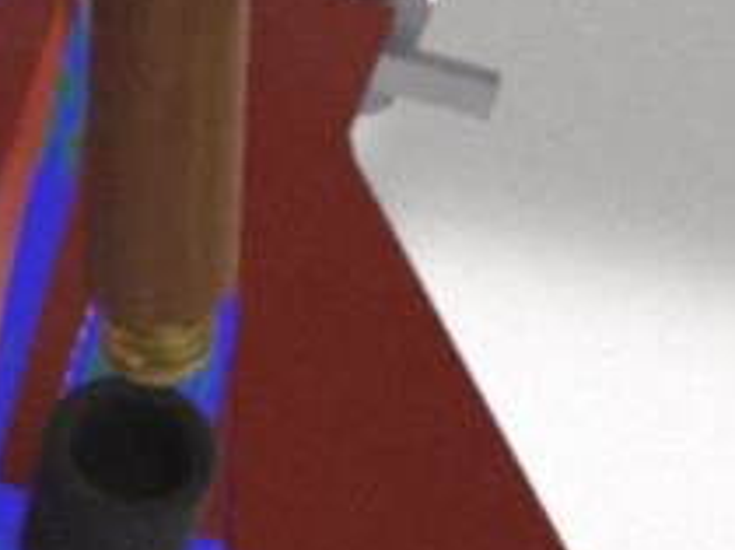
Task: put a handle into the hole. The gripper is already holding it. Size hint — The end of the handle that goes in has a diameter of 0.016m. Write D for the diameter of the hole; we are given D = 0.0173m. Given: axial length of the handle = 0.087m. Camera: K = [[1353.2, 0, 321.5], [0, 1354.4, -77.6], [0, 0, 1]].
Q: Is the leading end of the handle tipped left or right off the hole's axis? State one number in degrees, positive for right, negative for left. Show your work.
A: Leading end at (157, 344)
50 mm back along its center line: (169, 21)
If it were straight, that would be at (247, 44)
The difference has a component of 82.2 px left
At about 8.44 px/mm, that's 82.2 / 8.44 = 9.7 mm
Its tail end leans asin(9.7 / 50) = 11° that way, so its leading end points right
So: 11

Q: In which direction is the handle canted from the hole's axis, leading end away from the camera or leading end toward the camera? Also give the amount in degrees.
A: toward, 2°

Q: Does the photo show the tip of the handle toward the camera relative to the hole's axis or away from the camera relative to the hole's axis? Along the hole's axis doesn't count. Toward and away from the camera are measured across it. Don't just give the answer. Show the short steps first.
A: Leading end at (157, 344), hole at (133, 441)
Gap along the axis ≈ 11.8 mm
Pushed straight in, it lands at (139, 403)
Its miss has a component of 38.0 px away from the camera
Scale that way ≈ 5.9 px/mm
Offset = 38.0 / 5.9 = 6.4 mm
So: away
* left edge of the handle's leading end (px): (105, 336)
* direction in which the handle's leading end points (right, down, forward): [-0.08, 0.90, 0.43]
